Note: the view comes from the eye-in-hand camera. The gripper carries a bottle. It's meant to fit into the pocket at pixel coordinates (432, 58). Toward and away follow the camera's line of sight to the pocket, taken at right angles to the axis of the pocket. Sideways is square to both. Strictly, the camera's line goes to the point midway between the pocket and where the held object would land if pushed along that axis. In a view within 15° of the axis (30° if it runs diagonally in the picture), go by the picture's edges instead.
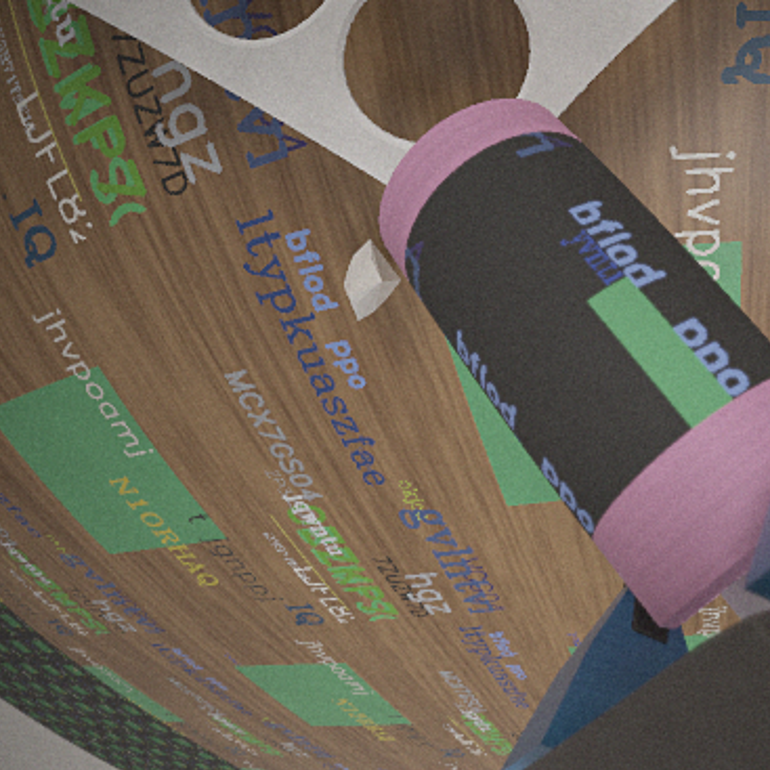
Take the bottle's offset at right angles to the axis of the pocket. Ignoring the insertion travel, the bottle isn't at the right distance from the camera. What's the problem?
It's too far from the camera.

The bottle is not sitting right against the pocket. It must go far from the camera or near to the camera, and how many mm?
Near to the camera, by 6.2 mm.

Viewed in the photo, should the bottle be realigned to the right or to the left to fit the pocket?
Left

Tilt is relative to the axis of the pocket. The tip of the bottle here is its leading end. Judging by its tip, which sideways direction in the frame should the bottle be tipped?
Right

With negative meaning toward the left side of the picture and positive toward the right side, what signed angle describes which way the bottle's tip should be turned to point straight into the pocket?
+40°
